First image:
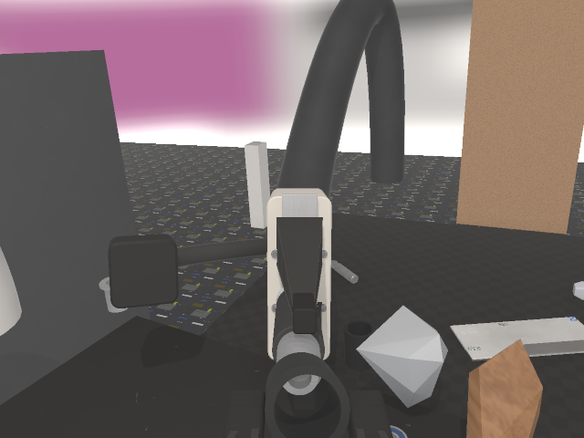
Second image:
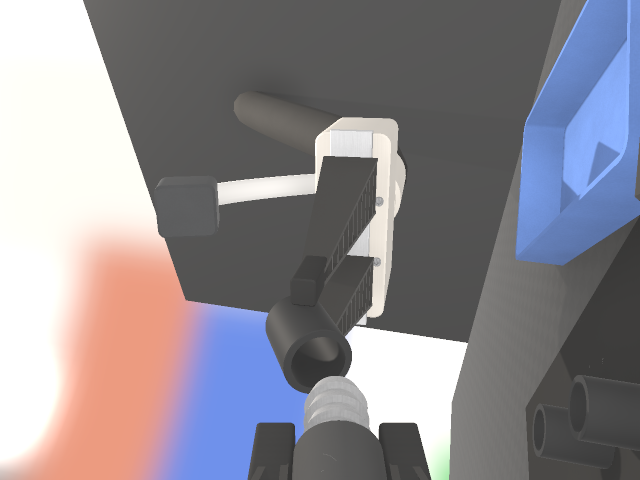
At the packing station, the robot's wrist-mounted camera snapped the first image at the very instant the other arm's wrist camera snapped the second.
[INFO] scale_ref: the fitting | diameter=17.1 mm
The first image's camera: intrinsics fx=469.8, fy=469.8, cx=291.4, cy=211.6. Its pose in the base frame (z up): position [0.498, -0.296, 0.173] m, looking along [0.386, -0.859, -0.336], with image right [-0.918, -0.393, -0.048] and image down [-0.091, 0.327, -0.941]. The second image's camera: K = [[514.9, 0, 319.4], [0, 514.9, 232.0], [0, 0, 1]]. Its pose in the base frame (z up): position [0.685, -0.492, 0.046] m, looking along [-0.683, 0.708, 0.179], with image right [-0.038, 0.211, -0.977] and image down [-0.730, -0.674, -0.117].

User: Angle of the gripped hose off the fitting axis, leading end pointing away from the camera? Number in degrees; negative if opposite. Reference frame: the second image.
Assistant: -2

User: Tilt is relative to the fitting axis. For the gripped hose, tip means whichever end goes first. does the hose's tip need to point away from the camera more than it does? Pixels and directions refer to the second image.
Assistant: yes
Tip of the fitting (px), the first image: (299,377)
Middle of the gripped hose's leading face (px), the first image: (301,388)
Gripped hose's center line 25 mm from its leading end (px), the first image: (306,407)
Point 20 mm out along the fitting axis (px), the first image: (300,408)
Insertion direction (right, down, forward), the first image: [0.00, -0.13, 0.99]
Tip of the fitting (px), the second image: (335,396)
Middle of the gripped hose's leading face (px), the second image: (318,362)
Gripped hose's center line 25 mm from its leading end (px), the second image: (297,326)
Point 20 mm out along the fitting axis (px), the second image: (333,355)
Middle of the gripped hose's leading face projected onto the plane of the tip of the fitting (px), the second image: (318,396)
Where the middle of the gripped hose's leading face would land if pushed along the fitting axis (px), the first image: (300,364)

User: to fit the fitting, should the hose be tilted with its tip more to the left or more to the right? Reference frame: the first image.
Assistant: right

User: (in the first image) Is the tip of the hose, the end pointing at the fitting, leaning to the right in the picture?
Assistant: No

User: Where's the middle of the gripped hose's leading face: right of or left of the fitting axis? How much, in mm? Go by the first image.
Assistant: 0 mm

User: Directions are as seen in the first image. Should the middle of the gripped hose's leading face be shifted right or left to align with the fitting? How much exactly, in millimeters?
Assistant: 0 mm

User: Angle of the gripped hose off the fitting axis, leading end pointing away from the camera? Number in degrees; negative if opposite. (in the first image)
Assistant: 17
